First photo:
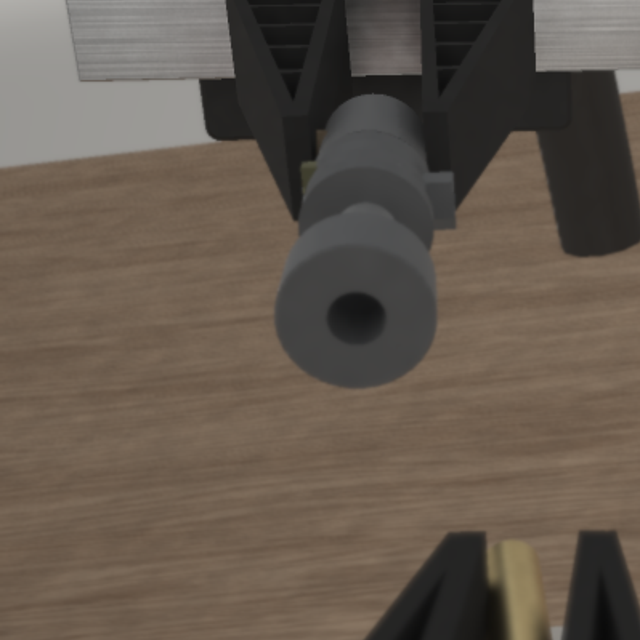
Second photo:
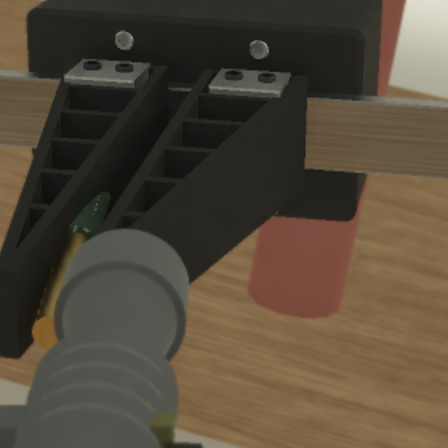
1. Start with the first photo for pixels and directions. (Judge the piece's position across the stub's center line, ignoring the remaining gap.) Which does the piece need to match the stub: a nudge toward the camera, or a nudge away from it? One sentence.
It needs a nudge away from the camera.

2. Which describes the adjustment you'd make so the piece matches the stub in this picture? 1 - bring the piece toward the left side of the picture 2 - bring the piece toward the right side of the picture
2

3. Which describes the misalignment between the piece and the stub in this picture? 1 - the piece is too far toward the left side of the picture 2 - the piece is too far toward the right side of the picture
1
